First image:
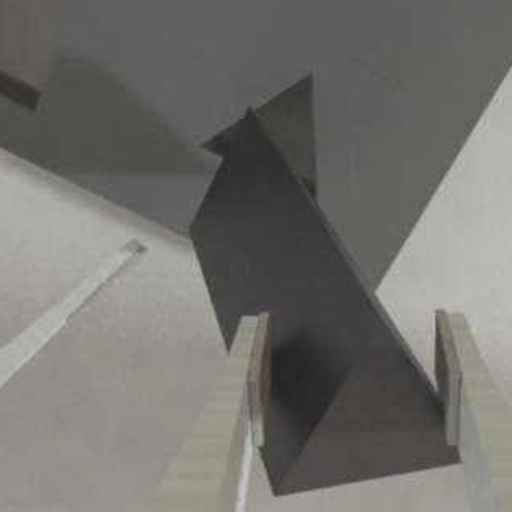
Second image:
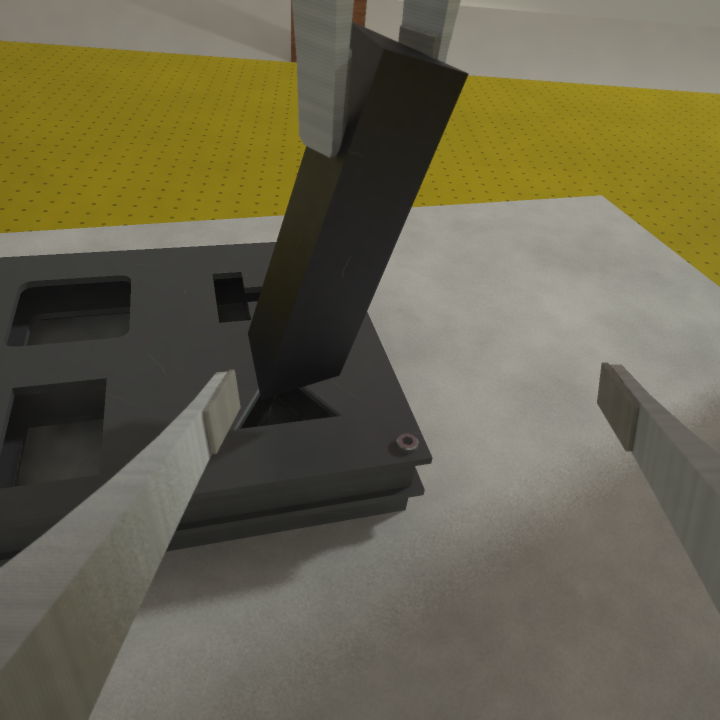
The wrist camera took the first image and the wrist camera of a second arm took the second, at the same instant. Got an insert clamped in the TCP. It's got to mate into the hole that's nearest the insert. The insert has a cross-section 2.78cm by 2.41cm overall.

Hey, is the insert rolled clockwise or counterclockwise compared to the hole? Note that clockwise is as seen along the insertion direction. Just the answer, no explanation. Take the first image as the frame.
Counterclockwise
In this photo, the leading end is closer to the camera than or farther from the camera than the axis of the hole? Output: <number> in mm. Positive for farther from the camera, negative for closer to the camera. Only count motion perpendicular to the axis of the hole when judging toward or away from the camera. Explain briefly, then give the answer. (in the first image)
The first image: leading end at (254, 183), hole at (274, 144)
The second image: leading end at (283, 368), hole at (283, 400)
Let g be the gap along the axis, d the offset away from the first image's camera, and s the offset to the right in the first image
s ≈ -1.7 mm
In the first image it looks 8.5 mm out along the axis: 0.26 g + 0.96 d + 0.02 s = 8.5
In the second image it looks 8.5 mm out along the axis: 0.71 g - 0.65 d + 0.25 s = 8.5
Solving: g = 16.6 mm, d = 4.4 mm
Answer: 4.4
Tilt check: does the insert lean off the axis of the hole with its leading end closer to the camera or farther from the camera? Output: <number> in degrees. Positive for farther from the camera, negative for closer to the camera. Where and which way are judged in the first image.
-1
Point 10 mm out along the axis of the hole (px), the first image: (270, 156)
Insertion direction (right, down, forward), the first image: [0.07, -0.41, 0.91]
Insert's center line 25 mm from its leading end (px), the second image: (312, 288)
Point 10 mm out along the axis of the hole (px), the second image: (283, 374)
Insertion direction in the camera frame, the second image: [-0.08, 0.76, 0.65]
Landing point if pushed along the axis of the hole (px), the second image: (283, 412)
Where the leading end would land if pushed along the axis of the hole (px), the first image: (260, 160)
